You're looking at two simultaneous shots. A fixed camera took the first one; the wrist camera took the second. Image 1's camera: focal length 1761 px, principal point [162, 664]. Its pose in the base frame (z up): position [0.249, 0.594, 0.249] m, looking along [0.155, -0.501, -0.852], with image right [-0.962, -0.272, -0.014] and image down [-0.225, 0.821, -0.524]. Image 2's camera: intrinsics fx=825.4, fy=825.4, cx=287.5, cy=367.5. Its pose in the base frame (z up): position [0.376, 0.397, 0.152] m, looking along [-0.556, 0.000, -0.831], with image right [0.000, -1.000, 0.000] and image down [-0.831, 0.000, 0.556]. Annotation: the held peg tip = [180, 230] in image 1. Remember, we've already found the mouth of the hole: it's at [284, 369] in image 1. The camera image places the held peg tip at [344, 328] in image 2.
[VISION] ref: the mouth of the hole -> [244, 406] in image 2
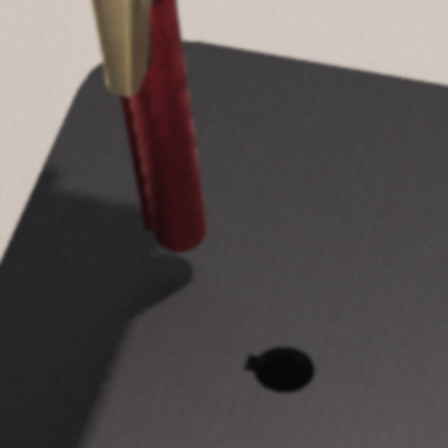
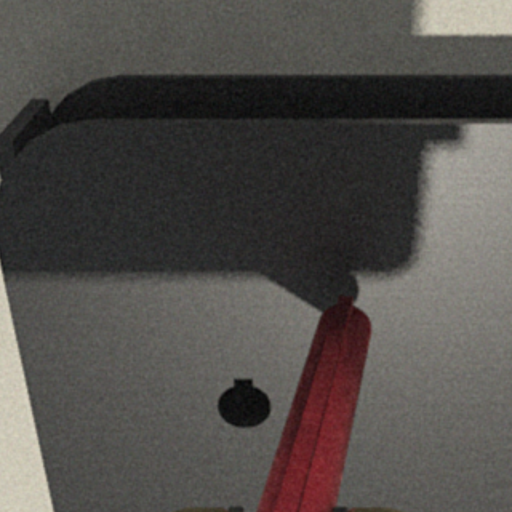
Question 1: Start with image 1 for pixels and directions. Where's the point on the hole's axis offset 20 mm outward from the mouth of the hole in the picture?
[290, 282]

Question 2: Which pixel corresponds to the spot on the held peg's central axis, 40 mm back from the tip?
[154, 64]

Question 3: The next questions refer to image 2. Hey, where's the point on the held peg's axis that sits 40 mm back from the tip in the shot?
[303, 484]

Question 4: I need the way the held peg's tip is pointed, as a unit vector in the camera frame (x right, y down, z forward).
[0.18, -0.51, 0.84]

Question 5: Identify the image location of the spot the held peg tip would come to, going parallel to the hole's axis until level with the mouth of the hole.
[341, 301]

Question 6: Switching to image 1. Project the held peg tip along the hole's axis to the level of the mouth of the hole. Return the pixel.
[180, 268]

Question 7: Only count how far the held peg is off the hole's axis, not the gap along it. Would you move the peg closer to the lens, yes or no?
Yes

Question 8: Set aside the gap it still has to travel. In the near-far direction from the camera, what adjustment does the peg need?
Move it nearer the camera.

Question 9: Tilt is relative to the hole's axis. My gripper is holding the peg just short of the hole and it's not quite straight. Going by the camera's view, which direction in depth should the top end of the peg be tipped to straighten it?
Away from the camera
